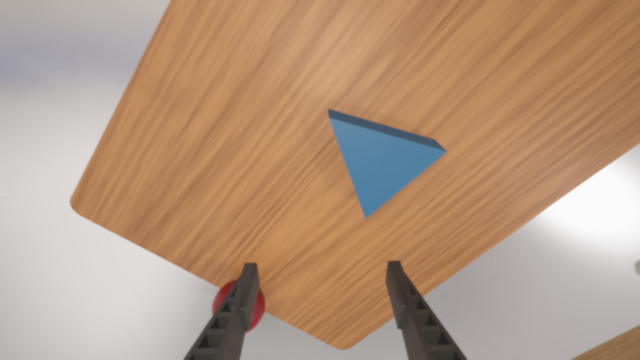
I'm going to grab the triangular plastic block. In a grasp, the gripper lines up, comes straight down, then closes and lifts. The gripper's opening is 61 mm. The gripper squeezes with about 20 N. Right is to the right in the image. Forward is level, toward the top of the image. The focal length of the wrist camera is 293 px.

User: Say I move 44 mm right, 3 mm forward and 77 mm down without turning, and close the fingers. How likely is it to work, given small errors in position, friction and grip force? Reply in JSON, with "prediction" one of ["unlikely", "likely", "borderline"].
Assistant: {"prediction": "borderline"}

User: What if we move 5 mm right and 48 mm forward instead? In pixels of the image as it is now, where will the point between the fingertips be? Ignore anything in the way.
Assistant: (335, 184)

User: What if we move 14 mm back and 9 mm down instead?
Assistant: (322, 278)
